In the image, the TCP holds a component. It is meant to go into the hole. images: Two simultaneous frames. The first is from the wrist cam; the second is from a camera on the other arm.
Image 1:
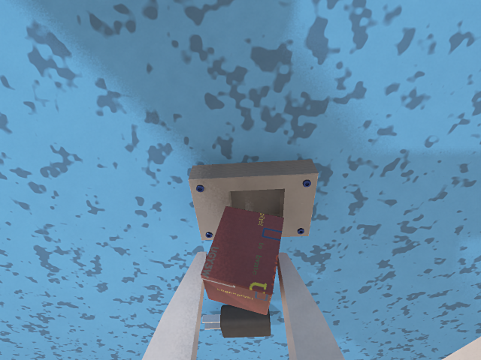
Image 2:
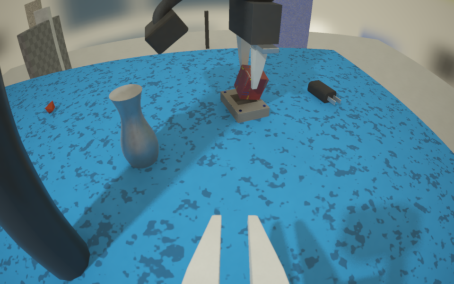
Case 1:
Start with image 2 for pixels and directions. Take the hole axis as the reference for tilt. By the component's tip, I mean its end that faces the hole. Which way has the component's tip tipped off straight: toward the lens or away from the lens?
Away from the lens, by 9.0°.
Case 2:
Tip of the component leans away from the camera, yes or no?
Yes
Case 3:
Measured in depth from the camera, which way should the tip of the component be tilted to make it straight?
Toward the camera
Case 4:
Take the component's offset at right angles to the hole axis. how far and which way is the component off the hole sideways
3 mm right
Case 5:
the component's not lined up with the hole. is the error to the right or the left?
to the right
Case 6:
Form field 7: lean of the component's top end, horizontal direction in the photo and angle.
Right, 16.7°
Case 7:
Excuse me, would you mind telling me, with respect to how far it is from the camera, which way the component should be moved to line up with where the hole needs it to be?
Farther from the camera
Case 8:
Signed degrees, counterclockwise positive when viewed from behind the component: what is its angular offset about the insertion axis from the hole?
-4.2
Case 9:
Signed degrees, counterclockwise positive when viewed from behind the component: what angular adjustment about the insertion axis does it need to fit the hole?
+4.2
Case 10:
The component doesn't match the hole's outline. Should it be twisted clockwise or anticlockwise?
anticlockwise
